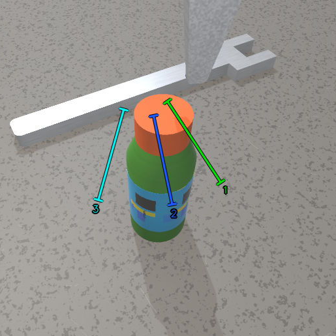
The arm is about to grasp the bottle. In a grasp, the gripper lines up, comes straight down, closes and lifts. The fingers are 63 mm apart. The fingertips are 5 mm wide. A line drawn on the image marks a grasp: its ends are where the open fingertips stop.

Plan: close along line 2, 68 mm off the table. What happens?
It's held firmly, and lifts cleanly.
